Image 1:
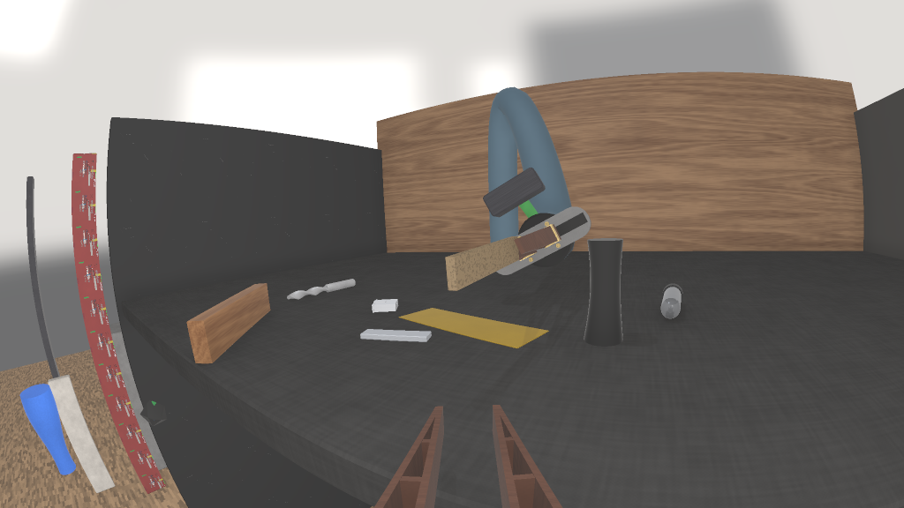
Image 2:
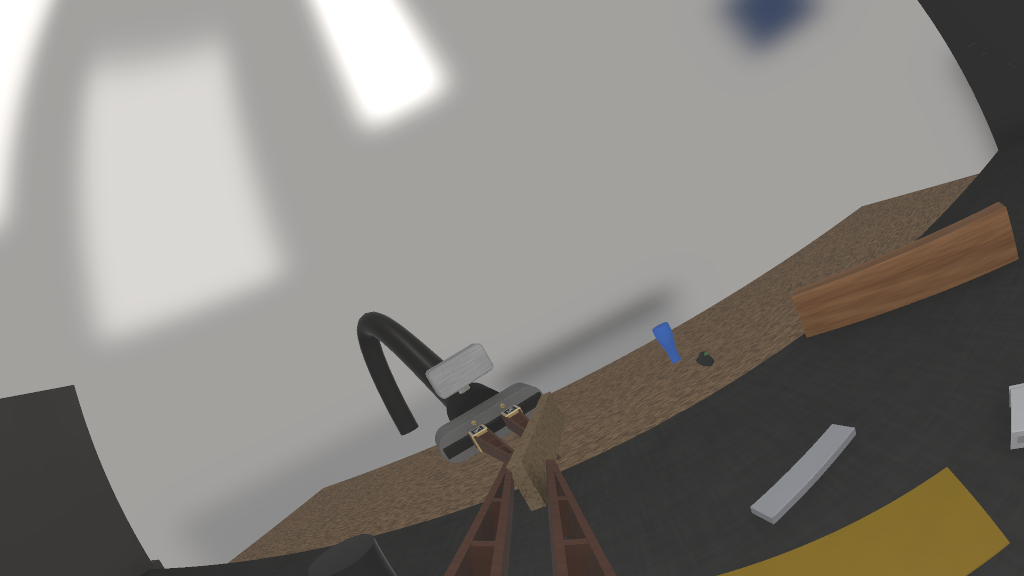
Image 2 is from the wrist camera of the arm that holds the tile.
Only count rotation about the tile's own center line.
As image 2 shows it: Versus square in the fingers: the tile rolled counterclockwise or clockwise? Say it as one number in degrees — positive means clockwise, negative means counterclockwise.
-25.9
